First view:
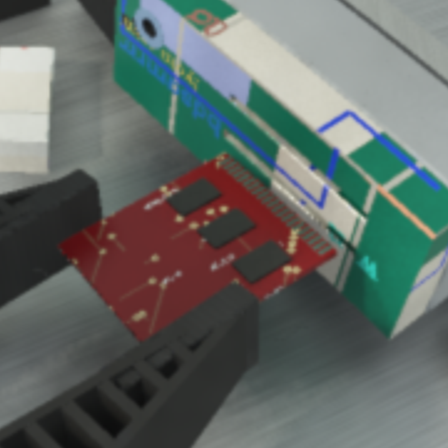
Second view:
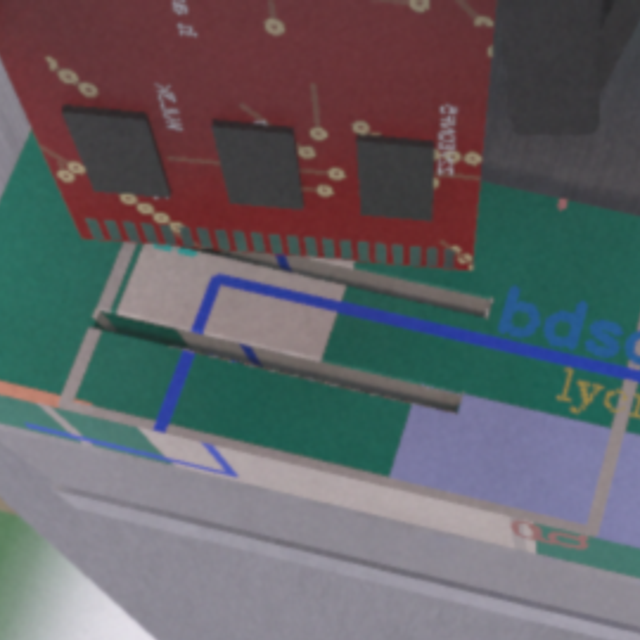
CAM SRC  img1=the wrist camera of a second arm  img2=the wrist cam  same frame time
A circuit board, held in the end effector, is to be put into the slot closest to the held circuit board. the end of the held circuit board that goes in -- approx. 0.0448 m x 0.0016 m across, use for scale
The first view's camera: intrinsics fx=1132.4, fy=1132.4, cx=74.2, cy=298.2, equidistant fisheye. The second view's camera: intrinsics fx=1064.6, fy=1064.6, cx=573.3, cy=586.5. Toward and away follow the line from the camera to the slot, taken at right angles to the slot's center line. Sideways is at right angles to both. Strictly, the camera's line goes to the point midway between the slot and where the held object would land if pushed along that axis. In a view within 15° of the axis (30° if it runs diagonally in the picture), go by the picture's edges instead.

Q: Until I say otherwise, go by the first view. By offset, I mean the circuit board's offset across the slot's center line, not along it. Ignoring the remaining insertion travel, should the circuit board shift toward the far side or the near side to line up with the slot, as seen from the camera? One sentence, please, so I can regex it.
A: It should shift toward the far side.
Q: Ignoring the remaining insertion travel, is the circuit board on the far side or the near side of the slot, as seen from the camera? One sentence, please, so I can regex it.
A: It is on the near side.
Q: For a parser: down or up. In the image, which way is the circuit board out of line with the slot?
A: down
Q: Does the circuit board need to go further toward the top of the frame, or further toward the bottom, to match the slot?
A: Further toward the top
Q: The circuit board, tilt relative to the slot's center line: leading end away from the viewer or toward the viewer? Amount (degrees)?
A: 8° toward
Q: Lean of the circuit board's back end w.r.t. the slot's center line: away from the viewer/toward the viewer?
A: Away
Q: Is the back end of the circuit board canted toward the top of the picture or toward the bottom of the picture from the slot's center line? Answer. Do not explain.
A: Up
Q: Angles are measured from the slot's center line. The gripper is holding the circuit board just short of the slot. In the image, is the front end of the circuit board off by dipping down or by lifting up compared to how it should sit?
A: down
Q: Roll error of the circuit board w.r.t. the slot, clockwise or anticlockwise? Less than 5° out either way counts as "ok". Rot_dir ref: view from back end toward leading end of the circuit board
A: Anticlockwise
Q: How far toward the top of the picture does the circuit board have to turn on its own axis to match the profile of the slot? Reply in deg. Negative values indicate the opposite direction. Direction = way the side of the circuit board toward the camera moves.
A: -14
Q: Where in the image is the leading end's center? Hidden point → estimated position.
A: (279, 200)
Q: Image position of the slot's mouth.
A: (287, 190)
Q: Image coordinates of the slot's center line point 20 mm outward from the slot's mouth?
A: (227, 230)
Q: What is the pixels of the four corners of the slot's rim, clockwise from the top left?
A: (225, 130), (355, 248), (353, 254), (224, 136)
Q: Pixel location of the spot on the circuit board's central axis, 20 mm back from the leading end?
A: (210, 240)
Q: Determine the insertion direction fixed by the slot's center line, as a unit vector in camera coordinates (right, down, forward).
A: [0.79, -0.51, 0.34]
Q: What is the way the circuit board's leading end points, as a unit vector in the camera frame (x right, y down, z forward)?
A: [0.85, -0.48, 0.20]
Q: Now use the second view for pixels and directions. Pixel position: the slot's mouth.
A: (308, 266)
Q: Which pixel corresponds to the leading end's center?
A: (282, 250)
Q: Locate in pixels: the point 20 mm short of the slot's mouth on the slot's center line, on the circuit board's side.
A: (263, 161)
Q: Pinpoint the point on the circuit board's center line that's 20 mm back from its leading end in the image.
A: (260, 127)
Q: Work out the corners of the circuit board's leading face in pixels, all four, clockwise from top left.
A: (87, 228), (469, 260), (469, 271), (85, 239)
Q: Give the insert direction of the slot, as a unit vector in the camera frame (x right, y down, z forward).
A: [-0.01, 0.26, 0.97]
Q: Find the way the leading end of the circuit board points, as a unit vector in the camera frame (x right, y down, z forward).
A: [-0.14, 0.33, 0.93]
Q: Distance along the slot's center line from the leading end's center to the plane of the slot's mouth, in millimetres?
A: 5 mm
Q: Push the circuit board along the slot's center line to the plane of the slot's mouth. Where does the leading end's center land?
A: (292, 271)
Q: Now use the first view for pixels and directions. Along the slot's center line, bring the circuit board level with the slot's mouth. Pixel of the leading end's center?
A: (293, 191)
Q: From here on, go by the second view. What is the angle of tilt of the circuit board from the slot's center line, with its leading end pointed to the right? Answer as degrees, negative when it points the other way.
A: -9
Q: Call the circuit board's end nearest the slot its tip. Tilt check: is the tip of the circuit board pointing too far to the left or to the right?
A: left
